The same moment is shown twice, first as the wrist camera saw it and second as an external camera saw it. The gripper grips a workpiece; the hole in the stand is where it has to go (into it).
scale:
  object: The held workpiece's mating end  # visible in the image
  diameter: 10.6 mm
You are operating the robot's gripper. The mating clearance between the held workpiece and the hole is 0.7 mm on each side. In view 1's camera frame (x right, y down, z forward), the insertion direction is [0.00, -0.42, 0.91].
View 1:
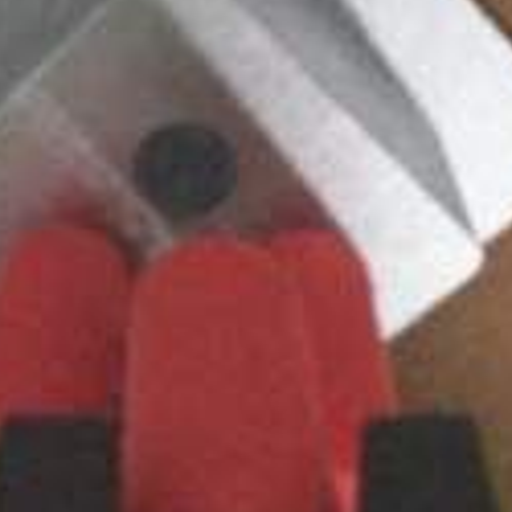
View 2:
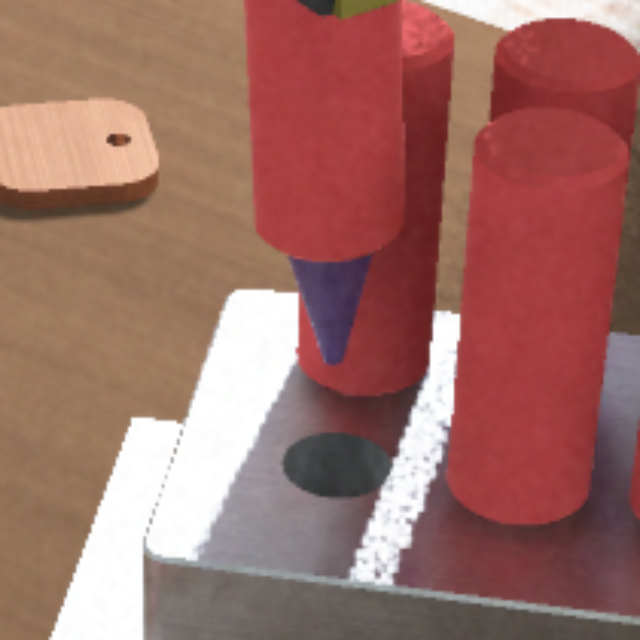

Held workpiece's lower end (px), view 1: (207, 230)
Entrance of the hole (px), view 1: (184, 171)
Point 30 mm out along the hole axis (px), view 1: (172, 311)
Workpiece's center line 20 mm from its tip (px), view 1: (215, 326)
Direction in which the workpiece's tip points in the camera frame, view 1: [-0.06, -0.38, 0.92]
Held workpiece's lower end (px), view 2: (333, 359)
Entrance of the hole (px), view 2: (336, 464)
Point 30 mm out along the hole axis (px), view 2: (348, 233)
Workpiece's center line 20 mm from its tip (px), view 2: (328, 199)
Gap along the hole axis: 12 mm
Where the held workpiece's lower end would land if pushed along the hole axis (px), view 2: (328, 448)
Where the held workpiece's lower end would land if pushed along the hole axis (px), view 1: (210, 179)
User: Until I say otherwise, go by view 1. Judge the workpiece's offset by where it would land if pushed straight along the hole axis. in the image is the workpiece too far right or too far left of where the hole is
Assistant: too far right
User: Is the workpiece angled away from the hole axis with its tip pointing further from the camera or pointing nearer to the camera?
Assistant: Further
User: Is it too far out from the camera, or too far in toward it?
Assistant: Too far out from the camera, 1 mm.
